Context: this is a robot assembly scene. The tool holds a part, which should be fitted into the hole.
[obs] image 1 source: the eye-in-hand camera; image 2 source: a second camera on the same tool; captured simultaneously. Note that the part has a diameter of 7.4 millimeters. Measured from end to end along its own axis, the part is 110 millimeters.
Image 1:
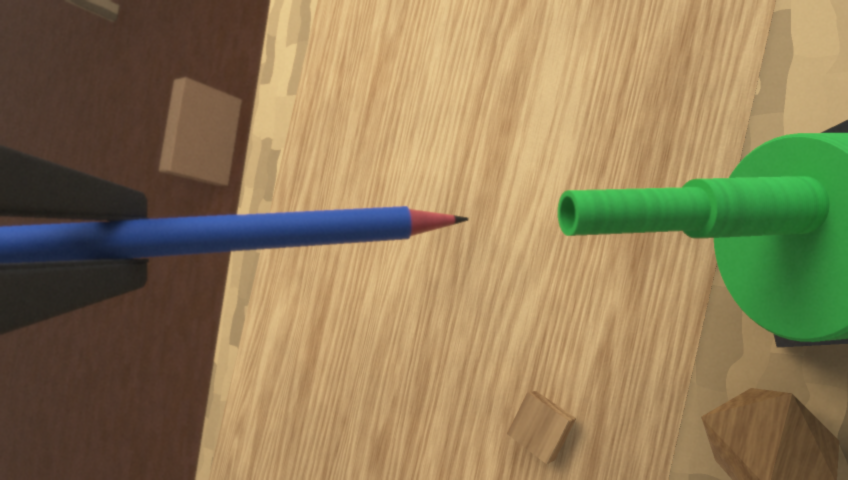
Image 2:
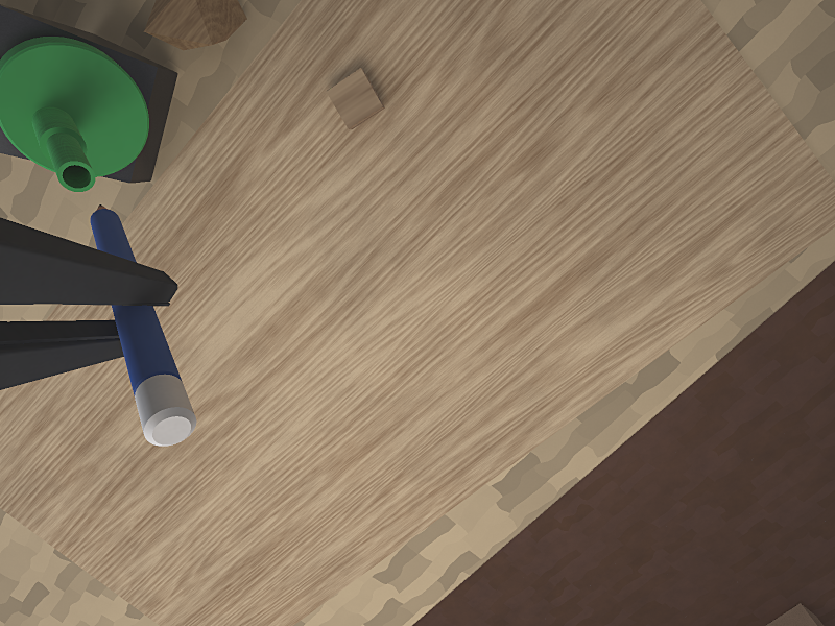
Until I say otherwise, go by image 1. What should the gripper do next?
Tilt the part's back end 5° to the far side, pivoting on its leading end. Move the part 1 mm toward the top of the picture and 3 mm to the near side. Then guide it straight in.

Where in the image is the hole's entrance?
(567, 213)

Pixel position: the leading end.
(468, 219)

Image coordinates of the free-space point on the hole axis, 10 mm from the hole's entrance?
(526, 214)

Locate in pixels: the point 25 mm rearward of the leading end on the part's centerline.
(359, 225)

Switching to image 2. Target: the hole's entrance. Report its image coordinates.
(76, 176)

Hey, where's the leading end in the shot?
(100, 205)

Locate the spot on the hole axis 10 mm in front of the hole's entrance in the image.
(81, 187)

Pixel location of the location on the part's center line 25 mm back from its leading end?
(109, 234)

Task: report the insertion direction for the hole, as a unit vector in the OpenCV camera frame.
[-0.58, -0.51, 0.63]

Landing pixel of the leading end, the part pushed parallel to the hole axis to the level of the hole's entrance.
(88, 180)

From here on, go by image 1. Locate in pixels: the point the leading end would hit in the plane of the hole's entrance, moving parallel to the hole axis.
(561, 215)

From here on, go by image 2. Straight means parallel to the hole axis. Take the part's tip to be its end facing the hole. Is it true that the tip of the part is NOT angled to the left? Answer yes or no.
yes

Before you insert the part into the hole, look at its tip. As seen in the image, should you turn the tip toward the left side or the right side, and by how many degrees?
The left side, 2 degrees
